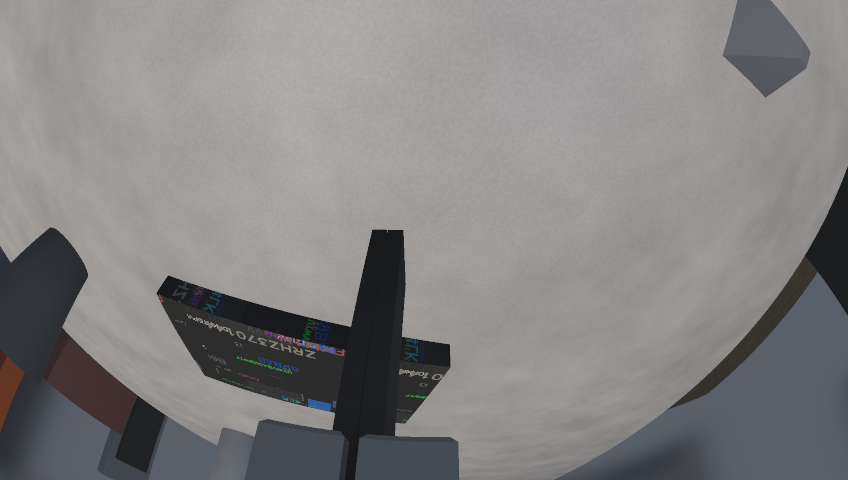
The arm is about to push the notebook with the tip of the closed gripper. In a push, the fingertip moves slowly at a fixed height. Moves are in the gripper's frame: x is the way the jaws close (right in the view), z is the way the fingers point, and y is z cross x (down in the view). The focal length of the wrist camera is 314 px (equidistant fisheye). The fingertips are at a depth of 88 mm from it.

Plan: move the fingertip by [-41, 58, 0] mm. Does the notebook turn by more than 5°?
No

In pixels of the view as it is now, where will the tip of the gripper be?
[308, 350]
